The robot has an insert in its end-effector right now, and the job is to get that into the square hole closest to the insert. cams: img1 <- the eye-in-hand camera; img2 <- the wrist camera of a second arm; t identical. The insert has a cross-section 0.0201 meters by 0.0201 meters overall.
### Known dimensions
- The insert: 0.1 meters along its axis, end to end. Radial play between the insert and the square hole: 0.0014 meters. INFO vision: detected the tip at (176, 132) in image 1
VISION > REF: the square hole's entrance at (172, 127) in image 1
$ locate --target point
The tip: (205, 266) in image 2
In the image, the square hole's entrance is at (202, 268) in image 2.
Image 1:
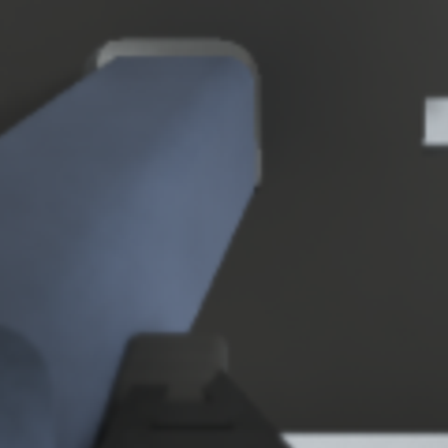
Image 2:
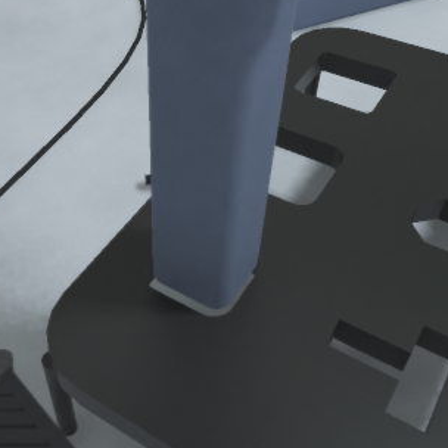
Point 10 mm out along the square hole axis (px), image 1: (158, 143)
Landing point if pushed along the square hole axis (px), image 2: (205, 270)

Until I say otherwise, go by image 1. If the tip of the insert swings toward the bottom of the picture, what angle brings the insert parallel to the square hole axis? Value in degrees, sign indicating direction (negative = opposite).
0.2
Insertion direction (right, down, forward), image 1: [0.00, -0.13, 0.99]
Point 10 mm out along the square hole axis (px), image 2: (204, 241)
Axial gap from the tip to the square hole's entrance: 2 mm
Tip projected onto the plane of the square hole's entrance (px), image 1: (179, 129)
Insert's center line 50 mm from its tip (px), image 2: (216, 95)
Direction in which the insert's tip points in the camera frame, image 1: [0.00, -0.13, 0.99]
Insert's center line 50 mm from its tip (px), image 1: (85, 242)

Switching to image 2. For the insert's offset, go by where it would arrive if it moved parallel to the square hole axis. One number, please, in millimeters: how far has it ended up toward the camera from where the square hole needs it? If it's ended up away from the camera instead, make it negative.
+1 mm

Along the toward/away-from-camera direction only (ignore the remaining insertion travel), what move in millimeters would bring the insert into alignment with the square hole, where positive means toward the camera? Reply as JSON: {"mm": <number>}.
{"mm": -1}
